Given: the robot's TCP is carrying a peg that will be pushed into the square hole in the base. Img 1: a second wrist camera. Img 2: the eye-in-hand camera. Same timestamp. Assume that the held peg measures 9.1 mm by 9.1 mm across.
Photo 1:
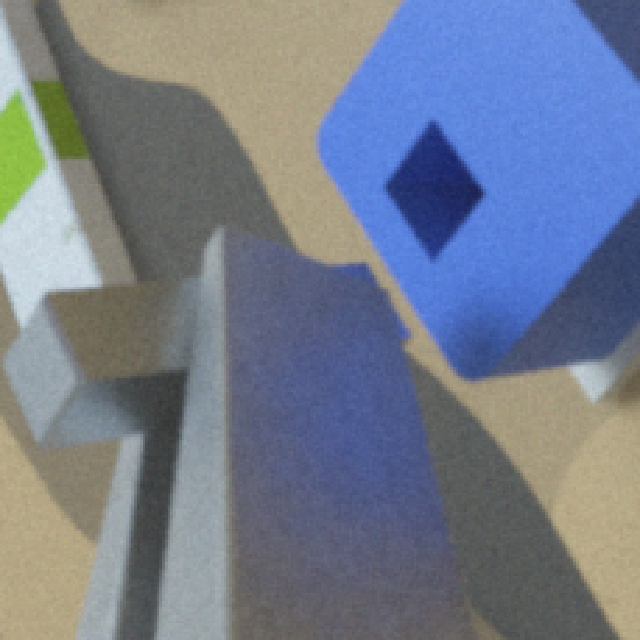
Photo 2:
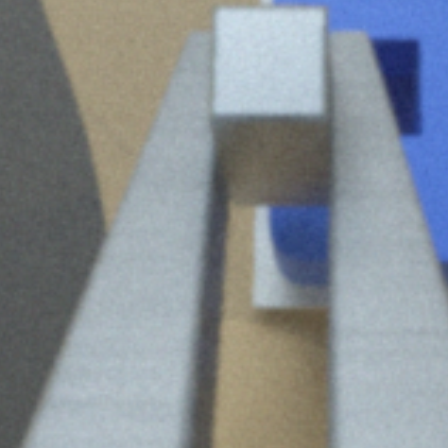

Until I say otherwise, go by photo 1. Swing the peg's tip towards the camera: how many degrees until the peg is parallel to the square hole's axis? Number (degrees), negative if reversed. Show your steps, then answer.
Tip at (369, 328)
30 mm back along its center line: (106, 362)
If it were straight, that would be at (106, 362)
The difference has a component of 0.0 px away from the camera
At about 6.69 px/mm, that's 0.0 / 6.69 = 0.0 mm
Its tail end leans asin(0.0 / 30) = 0° that way
Answer: 0
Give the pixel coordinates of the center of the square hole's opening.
(433, 190)
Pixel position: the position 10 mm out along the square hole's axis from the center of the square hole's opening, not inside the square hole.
(359, 194)
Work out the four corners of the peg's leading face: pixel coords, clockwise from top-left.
(370, 269), (411, 335), (369, 388), (330, 322)
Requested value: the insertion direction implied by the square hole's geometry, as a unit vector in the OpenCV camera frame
[0.74, 0.04, 0.67]
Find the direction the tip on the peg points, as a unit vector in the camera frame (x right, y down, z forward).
[0.74, 0.04, 0.67]
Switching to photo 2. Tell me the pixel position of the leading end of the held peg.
(282, 159)
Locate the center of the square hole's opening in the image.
(371, 86)
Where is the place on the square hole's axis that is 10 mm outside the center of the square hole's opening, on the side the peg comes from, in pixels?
(373, 61)
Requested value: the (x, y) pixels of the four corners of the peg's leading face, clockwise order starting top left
(241, 118), (324, 118), (324, 202), (239, 202)
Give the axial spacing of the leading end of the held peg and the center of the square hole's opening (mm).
9.0 mm
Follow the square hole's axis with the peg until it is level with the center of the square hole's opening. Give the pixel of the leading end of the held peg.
(284, 178)
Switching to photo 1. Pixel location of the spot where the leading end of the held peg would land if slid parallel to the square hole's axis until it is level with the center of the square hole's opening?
(435, 320)
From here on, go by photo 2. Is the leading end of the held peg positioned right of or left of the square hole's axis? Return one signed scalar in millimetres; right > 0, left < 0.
-8.8
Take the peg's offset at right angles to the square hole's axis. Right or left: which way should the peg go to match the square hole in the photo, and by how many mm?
Right, 8.8 mm
